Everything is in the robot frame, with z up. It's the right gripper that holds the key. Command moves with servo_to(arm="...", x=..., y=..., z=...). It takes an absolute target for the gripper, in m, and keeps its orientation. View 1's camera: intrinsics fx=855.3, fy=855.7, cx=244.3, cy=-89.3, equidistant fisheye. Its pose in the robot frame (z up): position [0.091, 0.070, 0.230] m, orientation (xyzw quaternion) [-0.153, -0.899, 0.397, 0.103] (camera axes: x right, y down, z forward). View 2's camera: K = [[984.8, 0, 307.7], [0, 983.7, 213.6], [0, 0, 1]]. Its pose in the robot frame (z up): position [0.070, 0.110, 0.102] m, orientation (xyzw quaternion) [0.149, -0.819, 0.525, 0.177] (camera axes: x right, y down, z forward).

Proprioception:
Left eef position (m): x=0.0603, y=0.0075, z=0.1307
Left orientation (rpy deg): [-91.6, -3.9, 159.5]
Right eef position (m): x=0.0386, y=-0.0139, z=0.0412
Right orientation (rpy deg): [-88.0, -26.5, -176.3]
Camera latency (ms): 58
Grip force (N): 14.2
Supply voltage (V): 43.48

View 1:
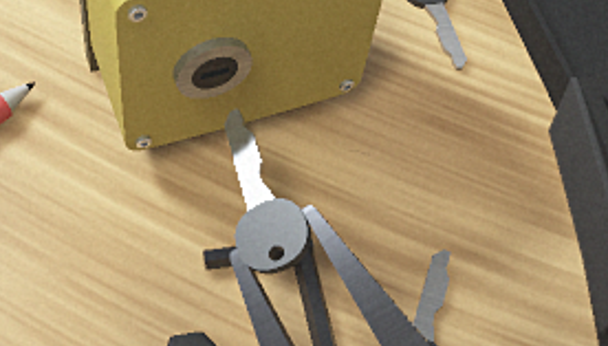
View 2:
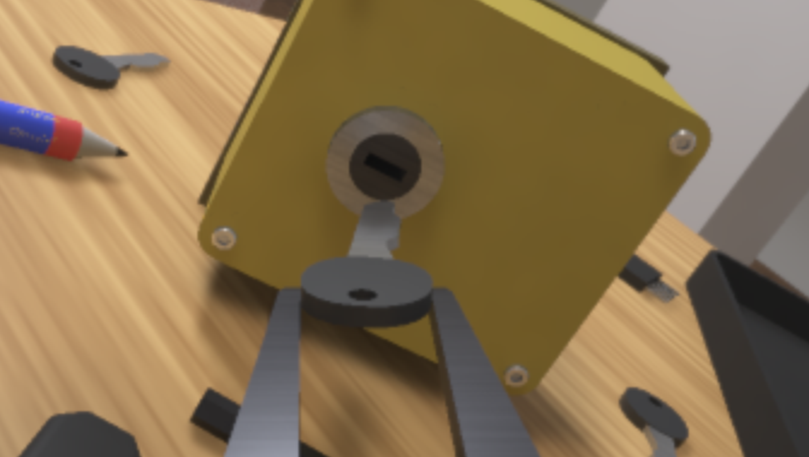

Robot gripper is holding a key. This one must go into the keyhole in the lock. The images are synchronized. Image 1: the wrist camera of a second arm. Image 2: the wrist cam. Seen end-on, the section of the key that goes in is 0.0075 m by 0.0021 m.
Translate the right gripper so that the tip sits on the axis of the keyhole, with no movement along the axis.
servo_to(arm="right", x=0.0400, y=-0.0139, z=0.0434)
